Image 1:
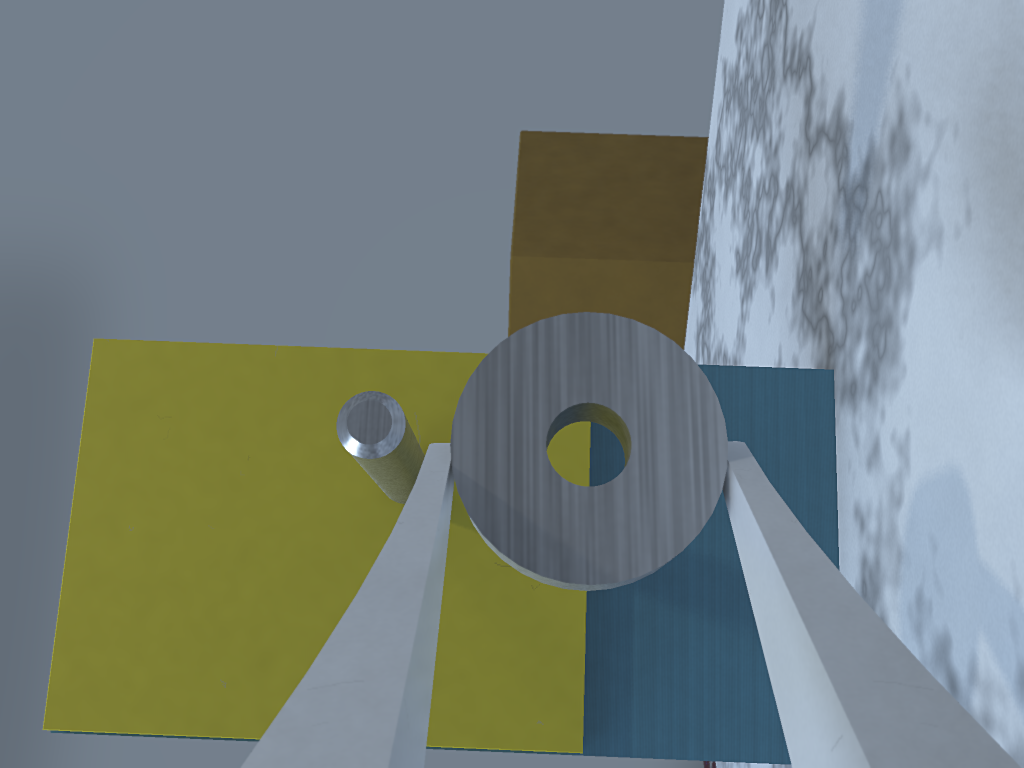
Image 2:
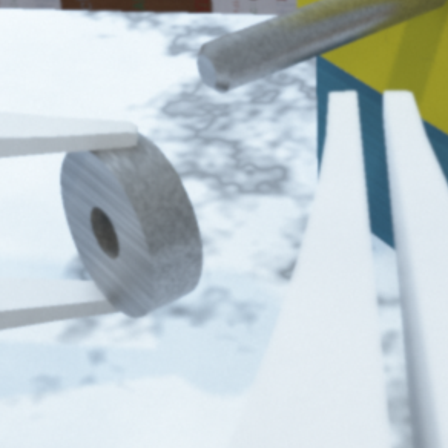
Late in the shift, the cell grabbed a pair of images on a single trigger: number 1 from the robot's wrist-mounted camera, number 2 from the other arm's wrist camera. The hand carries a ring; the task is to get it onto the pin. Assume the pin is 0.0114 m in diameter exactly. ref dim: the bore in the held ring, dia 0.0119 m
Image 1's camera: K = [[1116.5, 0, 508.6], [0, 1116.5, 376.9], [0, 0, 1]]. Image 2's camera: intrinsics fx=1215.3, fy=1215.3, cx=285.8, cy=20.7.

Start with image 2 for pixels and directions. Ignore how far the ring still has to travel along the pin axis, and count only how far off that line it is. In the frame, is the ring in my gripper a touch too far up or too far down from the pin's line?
down
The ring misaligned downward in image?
Yes
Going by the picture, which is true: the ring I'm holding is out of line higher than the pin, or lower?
lower
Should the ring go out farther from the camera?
No
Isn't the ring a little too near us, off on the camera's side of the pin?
No
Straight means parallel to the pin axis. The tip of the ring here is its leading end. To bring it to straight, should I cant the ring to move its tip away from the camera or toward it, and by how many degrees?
Tip toward the camera, 2°
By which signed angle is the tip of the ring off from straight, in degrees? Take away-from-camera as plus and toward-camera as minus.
+2°
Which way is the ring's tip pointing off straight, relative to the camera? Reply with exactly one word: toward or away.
away
